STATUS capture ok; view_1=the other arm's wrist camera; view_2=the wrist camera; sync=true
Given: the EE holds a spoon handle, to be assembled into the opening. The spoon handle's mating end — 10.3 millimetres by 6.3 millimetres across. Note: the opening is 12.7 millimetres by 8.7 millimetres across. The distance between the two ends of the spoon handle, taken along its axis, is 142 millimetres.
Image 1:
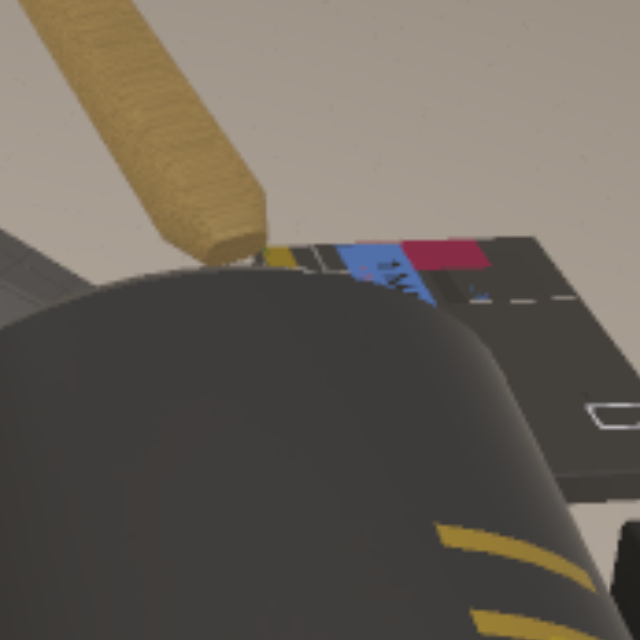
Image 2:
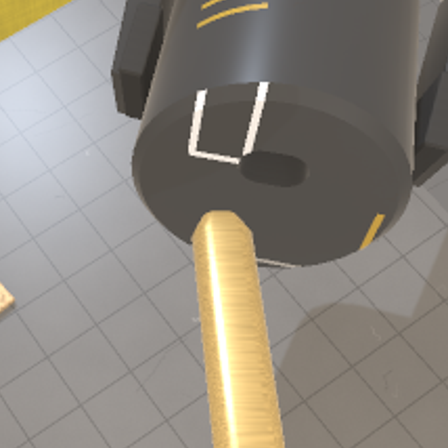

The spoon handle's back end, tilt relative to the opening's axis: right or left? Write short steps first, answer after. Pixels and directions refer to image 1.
Leading end at (235, 249)
20 mm back along its center line: (132, 90)
If it were straight, that would be at (180, 88)
The difference has a component of 47.1 px left
At about 10.61 px/mm, that's 47.1 / 10.61 = 4.4 mm
Its back end leans asin(4.4 / 20) = 13° that way, so its leading end points right
So: left
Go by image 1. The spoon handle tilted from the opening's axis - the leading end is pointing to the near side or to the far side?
far side
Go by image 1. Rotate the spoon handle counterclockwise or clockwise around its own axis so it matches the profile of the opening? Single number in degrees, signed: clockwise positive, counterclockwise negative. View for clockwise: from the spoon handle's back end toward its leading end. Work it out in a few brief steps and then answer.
Across its leading end, its midline runs from (203, 257) to (267, 240)
Matched to the opening, that would run from (204, 257) to (267, 241)
So it's rolled about 1° clockwise
So: -1
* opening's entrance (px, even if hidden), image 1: (182, 403)
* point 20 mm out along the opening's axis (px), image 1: (129, 209)
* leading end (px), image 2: (219, 218)
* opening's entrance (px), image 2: (273, 169)
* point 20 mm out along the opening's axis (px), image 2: (258, 258)
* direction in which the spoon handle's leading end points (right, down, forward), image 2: [-0.01, -0.84, 0.54]
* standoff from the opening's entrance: 14.1 mm
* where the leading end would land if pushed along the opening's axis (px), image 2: (231, 157)
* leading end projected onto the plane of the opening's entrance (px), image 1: (284, 390)
